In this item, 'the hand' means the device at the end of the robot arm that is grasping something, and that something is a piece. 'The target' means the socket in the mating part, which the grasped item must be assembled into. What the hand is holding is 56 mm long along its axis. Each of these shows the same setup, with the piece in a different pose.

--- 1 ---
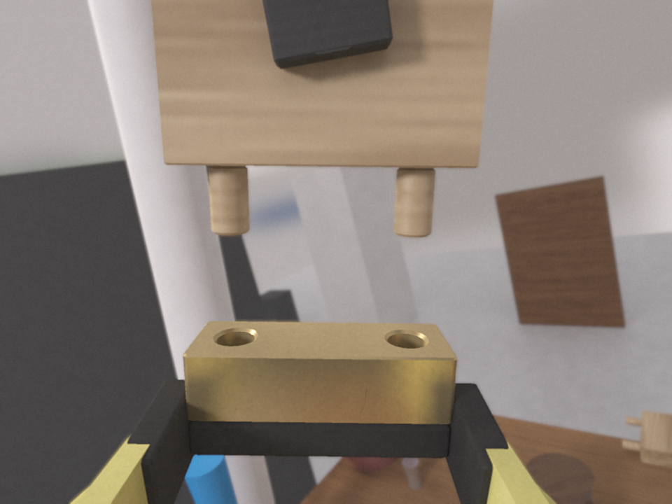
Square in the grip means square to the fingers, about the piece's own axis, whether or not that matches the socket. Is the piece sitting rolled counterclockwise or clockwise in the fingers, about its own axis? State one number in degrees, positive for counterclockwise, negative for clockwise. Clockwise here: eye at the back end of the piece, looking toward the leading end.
0.0
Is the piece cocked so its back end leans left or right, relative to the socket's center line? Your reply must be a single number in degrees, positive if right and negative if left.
0.0
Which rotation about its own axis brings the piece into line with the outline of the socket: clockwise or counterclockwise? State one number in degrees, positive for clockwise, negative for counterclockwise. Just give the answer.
0.0
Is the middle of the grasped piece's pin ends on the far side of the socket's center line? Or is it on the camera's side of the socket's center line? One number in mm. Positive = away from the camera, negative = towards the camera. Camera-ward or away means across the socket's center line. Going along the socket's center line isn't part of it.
0.0
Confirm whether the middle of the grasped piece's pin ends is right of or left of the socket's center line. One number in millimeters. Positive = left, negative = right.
0.0
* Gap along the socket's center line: 22.8 mm

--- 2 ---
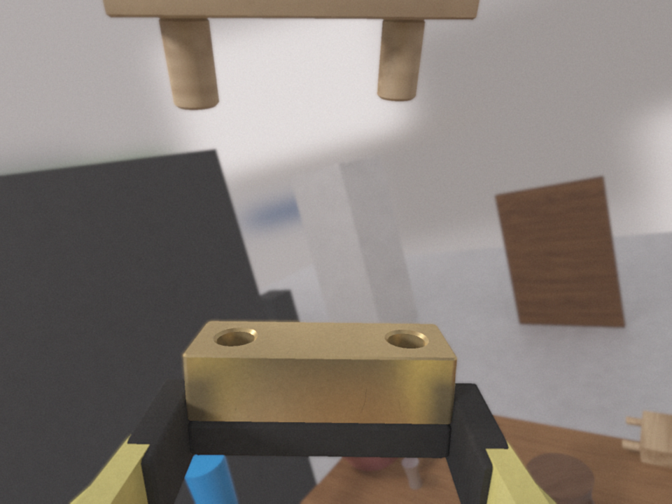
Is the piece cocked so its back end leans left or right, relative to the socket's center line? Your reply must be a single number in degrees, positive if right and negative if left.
-0.4
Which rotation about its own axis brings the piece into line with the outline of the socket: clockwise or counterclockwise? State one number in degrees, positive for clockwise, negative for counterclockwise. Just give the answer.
15.2
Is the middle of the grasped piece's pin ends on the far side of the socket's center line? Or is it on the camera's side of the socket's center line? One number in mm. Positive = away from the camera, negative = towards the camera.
-2.7
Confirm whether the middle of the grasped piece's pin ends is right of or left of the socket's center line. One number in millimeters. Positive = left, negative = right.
3.8
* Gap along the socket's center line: 47.9 mm

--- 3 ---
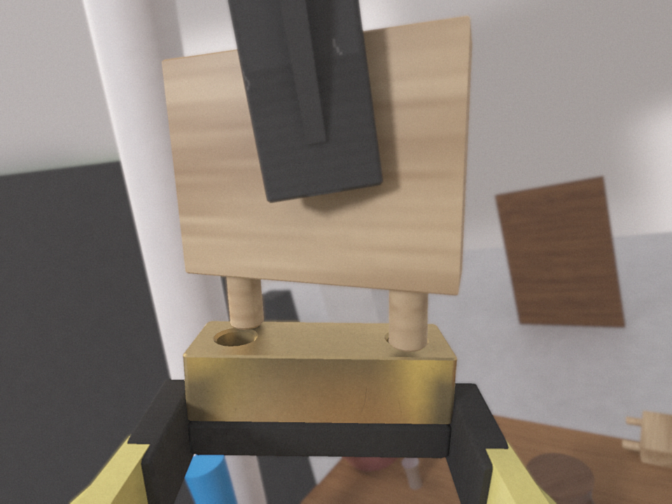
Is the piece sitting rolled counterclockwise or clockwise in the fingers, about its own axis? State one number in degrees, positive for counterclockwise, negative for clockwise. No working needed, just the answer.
-19.9
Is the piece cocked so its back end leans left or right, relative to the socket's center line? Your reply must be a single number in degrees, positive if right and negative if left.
-2.3
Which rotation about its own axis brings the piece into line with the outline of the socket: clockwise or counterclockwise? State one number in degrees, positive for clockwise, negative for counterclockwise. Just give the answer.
-19.9
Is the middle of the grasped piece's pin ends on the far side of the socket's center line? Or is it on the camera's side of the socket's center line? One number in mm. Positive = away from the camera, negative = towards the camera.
0.0
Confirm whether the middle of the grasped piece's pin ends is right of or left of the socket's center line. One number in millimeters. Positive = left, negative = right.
-0.2
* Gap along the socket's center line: 1.0 mm

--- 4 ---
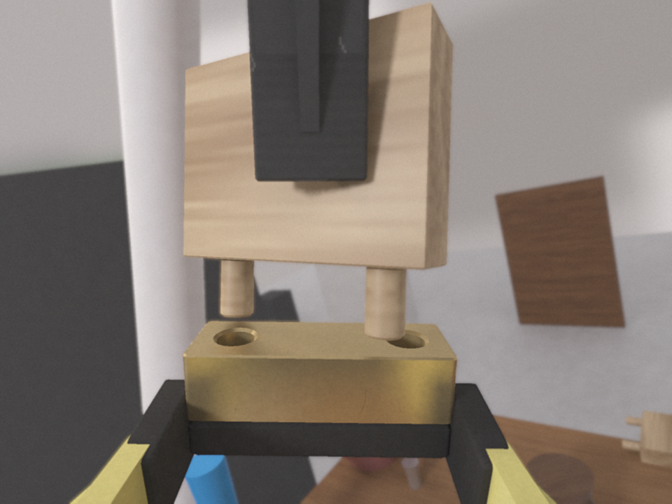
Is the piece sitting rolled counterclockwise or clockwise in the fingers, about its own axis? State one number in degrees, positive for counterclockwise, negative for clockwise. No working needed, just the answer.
-29.3
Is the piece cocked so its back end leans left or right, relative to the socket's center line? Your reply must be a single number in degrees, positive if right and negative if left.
1.1
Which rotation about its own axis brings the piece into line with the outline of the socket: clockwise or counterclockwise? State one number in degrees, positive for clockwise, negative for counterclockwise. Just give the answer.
-29.2
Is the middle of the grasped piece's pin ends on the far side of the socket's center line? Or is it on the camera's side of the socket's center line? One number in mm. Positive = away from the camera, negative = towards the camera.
-0.7
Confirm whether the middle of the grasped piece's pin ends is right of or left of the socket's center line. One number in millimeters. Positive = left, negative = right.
3.9
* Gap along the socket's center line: 3.4 mm

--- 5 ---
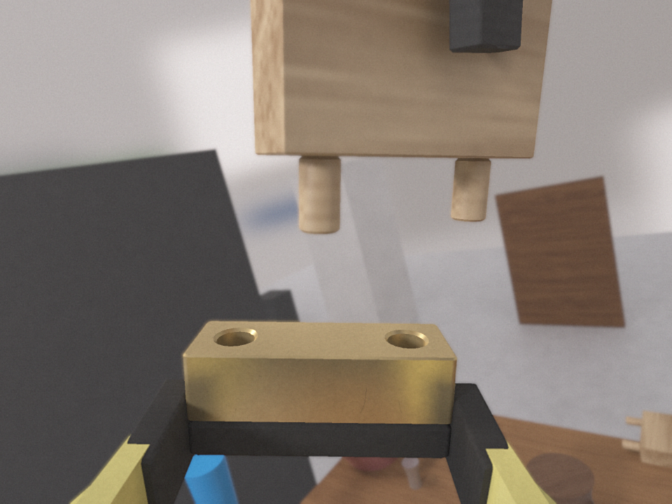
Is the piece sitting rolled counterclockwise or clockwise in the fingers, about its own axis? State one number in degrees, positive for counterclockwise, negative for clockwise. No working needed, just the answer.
-22.2
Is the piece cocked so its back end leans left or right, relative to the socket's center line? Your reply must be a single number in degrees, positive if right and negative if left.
0.0
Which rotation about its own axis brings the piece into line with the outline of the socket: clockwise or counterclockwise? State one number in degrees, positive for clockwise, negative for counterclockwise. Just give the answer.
27.4
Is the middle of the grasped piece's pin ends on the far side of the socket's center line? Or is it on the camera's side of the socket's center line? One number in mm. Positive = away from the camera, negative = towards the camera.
1.9
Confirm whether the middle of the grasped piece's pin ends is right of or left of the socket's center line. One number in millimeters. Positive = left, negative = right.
-16.1
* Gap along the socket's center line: 24.7 mm

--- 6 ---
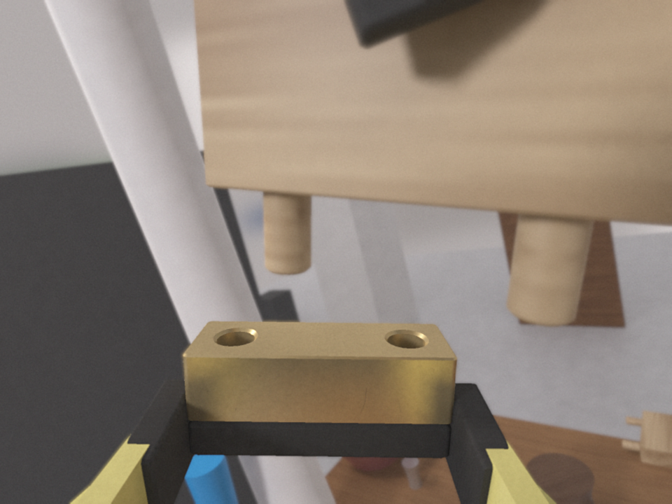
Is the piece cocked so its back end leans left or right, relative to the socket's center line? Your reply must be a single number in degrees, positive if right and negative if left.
0.3
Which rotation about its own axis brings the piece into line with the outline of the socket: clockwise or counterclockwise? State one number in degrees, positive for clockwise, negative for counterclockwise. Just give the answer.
-27.4
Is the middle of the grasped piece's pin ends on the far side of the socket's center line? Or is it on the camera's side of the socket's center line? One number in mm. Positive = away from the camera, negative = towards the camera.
-24.6
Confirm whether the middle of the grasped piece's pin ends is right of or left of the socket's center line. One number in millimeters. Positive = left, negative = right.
-12.8
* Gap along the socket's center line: 19.5 mm

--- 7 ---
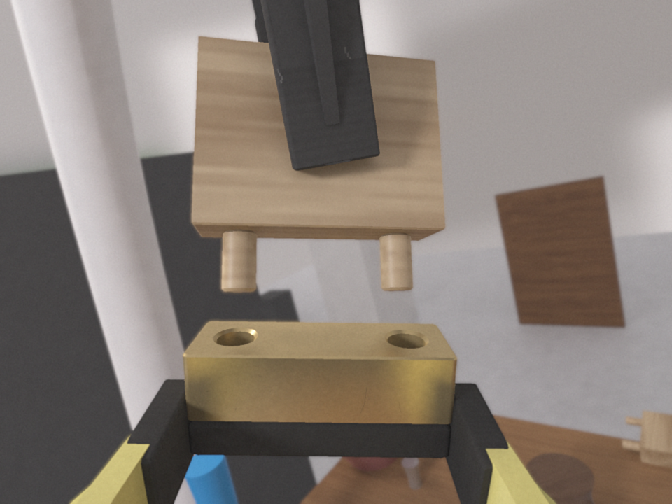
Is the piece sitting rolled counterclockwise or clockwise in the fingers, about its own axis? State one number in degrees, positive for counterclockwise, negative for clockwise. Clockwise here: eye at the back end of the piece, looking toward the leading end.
-1.0
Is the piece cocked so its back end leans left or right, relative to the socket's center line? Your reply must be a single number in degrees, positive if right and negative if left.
-1.1
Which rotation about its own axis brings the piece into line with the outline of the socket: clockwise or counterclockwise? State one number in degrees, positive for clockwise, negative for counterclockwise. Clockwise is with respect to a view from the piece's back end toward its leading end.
10.9
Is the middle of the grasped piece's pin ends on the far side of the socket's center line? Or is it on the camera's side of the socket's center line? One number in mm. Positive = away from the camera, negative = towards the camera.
7.7
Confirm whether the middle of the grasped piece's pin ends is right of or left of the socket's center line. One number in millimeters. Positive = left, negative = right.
0.0
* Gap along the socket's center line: 8.0 mm
